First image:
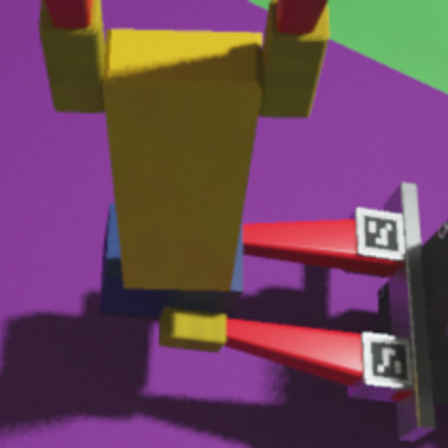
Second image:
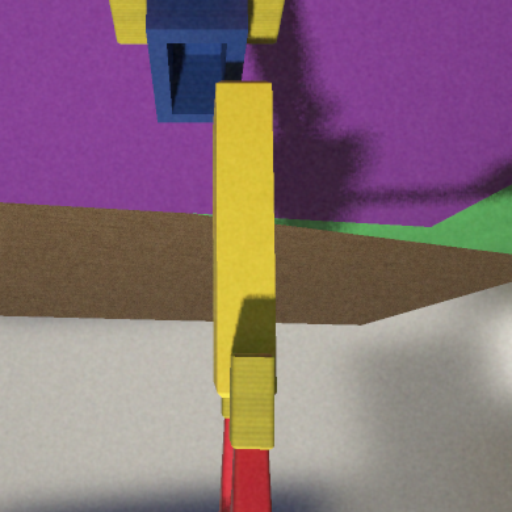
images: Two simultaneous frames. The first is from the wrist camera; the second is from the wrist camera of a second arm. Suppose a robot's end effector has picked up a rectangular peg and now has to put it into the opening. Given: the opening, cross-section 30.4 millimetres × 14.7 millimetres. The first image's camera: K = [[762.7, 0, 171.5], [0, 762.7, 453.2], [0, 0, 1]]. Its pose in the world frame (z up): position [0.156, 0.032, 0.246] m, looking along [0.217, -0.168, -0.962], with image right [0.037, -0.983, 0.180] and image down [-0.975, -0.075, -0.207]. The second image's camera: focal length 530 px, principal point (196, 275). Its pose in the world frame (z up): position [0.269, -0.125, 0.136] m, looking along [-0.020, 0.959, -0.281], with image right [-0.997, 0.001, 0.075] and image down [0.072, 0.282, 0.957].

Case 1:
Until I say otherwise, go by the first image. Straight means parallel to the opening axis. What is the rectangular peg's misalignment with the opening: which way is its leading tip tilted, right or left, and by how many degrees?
Right, 9.2 degrees
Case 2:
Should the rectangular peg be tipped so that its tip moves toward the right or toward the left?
Its tip should move toward the left.
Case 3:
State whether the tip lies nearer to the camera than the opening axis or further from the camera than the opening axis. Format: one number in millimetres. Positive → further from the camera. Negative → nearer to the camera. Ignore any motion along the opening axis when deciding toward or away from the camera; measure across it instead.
-11.1
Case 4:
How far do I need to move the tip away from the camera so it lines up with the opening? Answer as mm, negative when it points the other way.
+11.1
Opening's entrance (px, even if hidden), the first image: (176, 246)
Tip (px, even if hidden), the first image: (177, 270)
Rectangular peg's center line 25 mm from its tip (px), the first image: (179, 217)
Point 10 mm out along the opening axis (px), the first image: (182, 227)
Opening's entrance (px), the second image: (196, 82)
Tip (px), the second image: (239, 104)
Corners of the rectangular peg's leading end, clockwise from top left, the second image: (220, 81), (266, 81), (254, 124), (216, 124)
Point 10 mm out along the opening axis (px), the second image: (196, 114)
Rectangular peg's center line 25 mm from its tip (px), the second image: (240, 195)
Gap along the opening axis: 6.5 mm
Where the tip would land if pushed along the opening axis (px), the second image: (238, 83)
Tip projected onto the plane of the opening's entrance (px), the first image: (173, 281)
